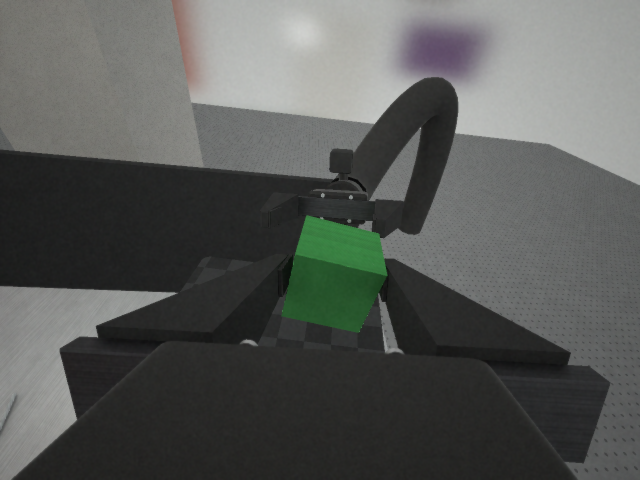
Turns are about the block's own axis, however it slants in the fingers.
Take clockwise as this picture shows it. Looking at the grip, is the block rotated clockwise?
Yes
